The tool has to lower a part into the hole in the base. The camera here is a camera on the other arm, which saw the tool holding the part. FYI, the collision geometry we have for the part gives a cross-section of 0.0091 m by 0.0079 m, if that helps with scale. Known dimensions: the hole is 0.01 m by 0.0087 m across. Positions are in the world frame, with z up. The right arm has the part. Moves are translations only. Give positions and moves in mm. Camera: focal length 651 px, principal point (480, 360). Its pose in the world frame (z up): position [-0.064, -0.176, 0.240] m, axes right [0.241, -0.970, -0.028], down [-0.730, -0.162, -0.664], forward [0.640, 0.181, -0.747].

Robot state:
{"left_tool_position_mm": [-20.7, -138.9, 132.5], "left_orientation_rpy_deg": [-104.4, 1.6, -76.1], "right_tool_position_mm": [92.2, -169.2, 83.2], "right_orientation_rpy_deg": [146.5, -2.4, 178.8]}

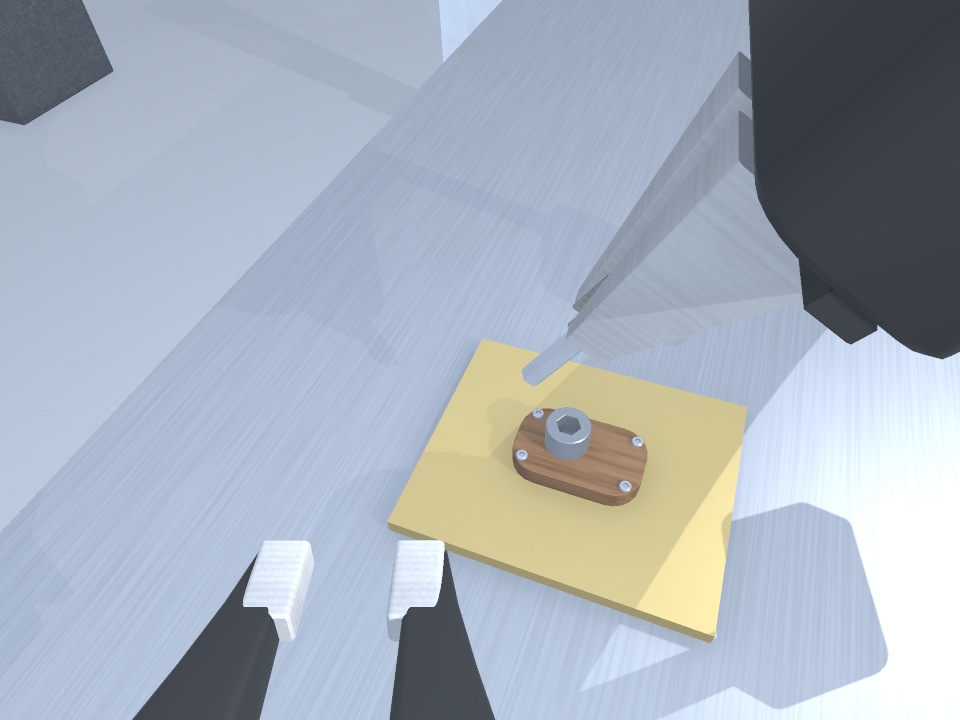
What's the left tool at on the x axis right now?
-20.7
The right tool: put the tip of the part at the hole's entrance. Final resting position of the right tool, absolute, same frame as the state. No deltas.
[92.9, -185.4, 56.9]
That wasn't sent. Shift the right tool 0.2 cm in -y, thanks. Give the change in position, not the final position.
[0.0, -2.0, 0.0]
